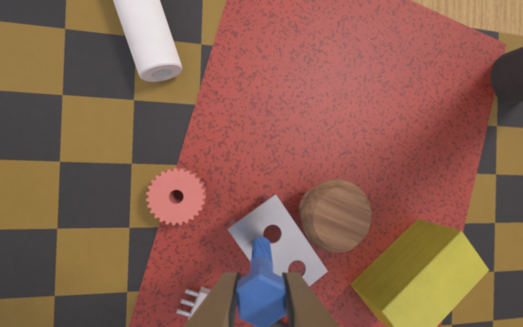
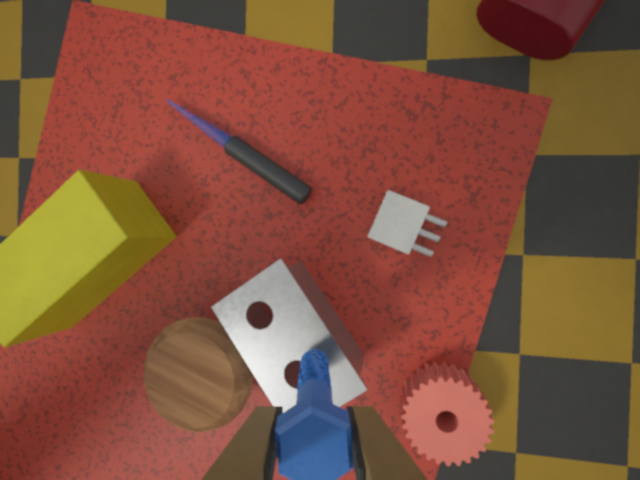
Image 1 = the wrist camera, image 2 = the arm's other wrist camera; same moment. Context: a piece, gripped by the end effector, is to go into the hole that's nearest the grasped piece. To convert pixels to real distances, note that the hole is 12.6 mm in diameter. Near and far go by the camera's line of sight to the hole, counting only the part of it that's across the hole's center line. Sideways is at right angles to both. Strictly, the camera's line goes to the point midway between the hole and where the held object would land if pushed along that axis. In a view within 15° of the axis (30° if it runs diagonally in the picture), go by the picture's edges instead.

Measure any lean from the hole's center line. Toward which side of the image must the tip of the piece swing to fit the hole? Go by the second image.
Right

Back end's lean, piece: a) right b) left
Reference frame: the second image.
a

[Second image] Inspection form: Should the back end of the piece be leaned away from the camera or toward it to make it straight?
The back end should be leaned 6° away from the camera.

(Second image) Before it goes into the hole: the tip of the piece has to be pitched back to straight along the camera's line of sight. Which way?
Toward the lens

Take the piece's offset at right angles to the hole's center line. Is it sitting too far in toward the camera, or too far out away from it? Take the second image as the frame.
Too far in toward the camera

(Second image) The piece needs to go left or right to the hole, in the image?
Left
